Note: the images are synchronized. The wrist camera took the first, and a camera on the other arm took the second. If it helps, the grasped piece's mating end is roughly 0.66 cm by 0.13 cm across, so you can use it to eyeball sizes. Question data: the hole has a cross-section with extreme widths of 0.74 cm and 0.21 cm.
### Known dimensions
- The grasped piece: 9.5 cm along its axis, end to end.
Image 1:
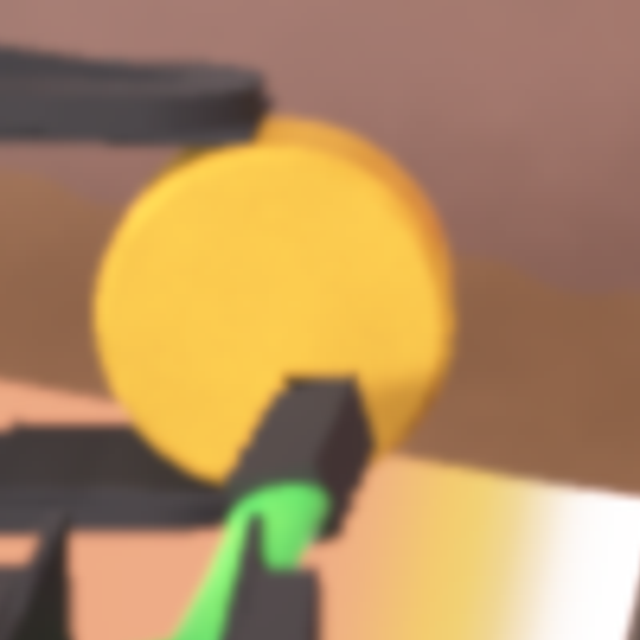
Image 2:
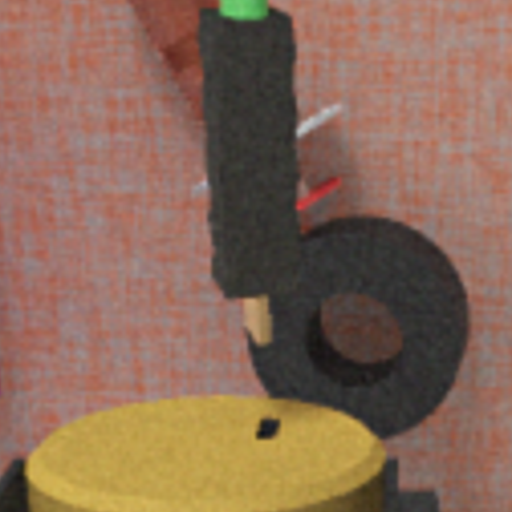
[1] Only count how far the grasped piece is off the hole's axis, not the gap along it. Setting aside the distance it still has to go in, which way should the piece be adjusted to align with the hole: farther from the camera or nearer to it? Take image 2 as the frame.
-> Nearer

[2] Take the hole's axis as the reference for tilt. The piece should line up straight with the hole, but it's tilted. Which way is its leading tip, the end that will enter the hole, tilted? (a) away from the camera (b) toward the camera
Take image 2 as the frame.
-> a

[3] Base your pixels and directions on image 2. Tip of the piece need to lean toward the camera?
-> Yes

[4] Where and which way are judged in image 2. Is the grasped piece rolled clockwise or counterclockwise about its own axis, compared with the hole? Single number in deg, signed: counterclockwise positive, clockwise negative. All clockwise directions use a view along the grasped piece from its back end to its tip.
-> 16

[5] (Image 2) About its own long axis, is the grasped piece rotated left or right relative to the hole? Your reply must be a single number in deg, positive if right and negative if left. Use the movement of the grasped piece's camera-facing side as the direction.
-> 16

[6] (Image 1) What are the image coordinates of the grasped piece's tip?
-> (332,403)

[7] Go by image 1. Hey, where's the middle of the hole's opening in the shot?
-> (319,384)

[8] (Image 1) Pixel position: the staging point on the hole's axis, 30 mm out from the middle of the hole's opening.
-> (302,486)

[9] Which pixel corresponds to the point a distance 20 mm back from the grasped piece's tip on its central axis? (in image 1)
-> (299,472)

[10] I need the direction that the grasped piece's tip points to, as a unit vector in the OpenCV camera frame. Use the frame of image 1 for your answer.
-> [0.10, -0.35, 0.93]

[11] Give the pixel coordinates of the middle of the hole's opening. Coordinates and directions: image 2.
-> (268,428)

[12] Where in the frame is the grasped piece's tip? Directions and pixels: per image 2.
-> (258,334)

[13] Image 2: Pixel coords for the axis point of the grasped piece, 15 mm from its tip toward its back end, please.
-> (251,181)

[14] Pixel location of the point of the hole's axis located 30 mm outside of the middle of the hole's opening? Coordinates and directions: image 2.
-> (259,115)

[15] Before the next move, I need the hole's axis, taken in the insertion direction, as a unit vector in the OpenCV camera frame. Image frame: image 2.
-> [0.00, 0.93, 0.37]

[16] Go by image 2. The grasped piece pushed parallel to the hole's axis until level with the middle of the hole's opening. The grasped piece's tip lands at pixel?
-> (261,423)

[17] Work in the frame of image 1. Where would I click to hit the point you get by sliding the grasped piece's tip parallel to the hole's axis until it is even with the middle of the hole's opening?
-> (336,375)

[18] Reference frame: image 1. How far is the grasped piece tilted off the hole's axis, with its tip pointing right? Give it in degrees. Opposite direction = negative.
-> 5
